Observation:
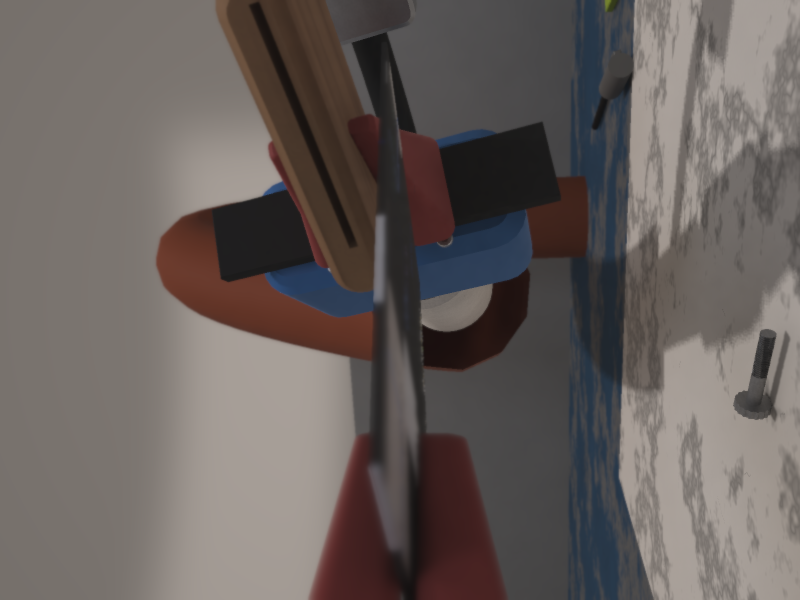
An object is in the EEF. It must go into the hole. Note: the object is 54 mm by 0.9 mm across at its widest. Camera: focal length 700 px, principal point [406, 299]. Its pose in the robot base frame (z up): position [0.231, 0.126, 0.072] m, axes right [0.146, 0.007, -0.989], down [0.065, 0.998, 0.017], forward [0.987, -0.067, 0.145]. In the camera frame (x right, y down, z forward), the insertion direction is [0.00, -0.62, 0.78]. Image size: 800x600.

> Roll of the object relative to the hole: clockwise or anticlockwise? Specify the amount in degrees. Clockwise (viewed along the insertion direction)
Clockwise, 10 deg
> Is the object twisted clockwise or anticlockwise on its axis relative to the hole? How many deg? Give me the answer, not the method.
Clockwise, 10 deg
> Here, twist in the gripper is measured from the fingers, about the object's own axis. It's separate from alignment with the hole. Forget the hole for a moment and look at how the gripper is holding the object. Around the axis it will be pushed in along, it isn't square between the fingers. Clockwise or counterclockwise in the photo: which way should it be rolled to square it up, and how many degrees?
clockwise, 7 degrees
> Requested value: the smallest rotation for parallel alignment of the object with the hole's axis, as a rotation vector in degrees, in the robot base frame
[0, 1, 3]
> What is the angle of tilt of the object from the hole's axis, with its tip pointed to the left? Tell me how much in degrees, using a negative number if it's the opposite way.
1
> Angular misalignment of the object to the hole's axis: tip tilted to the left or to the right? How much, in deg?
Left, 1 deg
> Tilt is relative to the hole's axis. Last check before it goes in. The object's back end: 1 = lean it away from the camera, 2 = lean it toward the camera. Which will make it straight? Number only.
2
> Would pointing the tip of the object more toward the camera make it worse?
Yes
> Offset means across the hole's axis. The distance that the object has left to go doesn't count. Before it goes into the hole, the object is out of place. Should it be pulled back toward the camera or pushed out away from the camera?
Pulled back
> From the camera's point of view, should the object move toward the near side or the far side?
Toward the near side.
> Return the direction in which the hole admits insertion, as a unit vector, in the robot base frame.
[0.73, -0.68, 0.10]
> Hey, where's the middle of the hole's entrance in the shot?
[309, 139]
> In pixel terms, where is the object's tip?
[403, 177]
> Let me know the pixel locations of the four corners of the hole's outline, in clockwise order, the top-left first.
[249, 6], [259, 2], [358, 245], [349, 247]
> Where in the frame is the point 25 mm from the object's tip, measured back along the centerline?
[404, 256]
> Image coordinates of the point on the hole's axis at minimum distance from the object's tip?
[304, 161]
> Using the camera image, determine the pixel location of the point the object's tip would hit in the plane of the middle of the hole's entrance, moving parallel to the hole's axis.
[403, 155]
